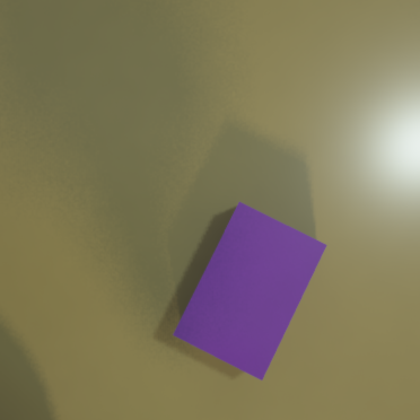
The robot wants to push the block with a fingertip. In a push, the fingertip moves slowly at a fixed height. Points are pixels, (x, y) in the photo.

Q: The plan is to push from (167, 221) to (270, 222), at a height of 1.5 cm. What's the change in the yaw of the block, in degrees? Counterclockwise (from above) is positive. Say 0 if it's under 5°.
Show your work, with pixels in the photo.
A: In the photo, it goes mostly right.
The center of mass is at (249, 286).
The push's line passes above the center of mass.
Pushing right, above the center of mass, turns it clockwise.
Answer: -38
